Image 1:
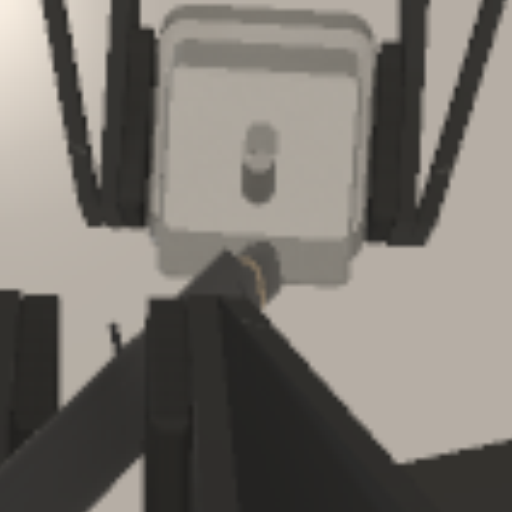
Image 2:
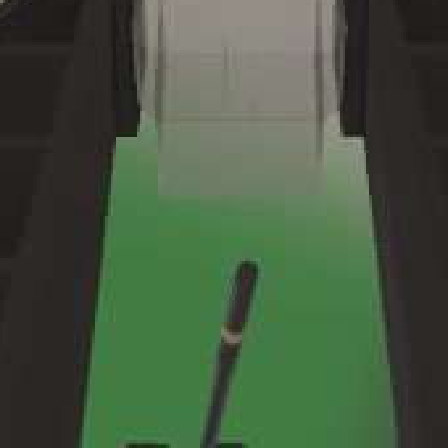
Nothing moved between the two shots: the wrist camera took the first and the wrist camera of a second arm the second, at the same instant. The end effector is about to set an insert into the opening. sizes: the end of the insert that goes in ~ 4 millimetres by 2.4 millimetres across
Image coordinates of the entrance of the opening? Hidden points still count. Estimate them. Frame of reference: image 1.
(258, 178)
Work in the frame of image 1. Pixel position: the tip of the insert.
(263, 268)
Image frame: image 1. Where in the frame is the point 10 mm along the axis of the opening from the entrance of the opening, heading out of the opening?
(256, 206)
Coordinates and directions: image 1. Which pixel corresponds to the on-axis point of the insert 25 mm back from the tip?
(203, 329)
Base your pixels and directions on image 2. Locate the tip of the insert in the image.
(246, 274)
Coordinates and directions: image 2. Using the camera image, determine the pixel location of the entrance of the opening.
(239, 130)
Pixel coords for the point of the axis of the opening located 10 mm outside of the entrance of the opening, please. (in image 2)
(239, 191)
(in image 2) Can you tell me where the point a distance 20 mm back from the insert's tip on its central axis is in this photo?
(222, 380)
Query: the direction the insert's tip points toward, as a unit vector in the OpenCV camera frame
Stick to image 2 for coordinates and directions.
[0.14, -0.80, -0.59]
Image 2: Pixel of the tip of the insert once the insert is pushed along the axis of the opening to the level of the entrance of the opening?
(247, 124)
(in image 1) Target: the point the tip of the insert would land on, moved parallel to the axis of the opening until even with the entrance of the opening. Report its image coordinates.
(268, 188)
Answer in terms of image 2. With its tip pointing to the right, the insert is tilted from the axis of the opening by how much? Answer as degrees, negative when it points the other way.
8.0
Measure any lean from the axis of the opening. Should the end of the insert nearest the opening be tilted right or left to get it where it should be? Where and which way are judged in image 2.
left
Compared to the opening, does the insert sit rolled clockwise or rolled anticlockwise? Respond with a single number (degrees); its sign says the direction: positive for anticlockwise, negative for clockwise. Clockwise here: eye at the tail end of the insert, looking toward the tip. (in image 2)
15.6
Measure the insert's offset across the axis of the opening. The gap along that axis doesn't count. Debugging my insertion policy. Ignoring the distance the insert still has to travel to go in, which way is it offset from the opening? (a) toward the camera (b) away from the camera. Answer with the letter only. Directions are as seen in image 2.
b
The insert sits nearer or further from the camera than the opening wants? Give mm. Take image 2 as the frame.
Further, 0.8 mm.
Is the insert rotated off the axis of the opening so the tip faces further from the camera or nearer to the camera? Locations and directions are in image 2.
Further
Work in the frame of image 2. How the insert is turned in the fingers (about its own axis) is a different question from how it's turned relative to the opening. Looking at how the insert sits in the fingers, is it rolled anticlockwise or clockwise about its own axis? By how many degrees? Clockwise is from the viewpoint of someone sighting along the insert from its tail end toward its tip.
13.2° anticlockwise
